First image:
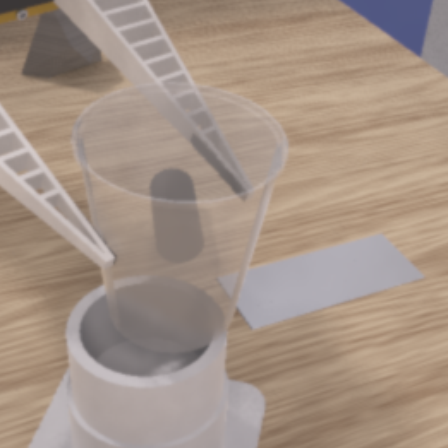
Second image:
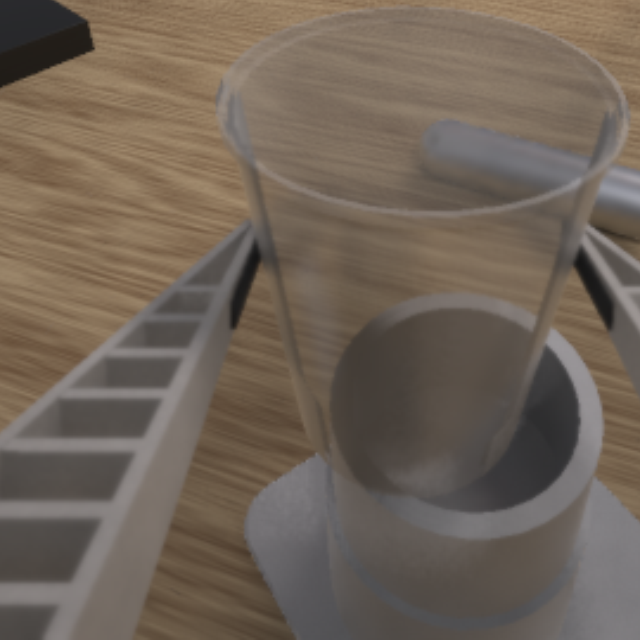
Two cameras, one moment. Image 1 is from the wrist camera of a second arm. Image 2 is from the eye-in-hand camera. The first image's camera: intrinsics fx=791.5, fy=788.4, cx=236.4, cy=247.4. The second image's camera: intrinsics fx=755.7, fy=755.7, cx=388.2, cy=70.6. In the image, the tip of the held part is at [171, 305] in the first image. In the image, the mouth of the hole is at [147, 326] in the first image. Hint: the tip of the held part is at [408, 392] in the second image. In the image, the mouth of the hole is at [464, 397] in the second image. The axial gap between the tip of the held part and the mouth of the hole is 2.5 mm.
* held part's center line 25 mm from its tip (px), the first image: [174, 253]
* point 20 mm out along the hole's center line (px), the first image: [146, 283]
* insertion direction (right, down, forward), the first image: [-0.06, 0.78, 0.62]
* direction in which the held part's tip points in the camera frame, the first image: [-0.09, 0.75, 0.66]
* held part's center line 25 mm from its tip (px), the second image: [412, 301]
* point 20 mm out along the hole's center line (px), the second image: [471, 331]
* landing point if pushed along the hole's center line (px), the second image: [408, 400]
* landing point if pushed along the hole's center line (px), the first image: [171, 311]

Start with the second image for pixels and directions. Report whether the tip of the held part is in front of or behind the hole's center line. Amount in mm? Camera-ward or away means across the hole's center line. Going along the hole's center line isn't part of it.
2.2 mm in front

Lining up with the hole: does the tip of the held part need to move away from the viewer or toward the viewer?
away

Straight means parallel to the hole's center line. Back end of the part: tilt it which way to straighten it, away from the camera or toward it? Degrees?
Toward the camera, 4°

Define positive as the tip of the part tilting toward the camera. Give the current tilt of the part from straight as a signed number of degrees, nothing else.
4

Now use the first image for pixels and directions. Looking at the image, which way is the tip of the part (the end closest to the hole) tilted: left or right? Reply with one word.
left

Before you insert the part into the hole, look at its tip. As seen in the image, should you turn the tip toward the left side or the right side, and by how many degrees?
The right side, 2 degrees
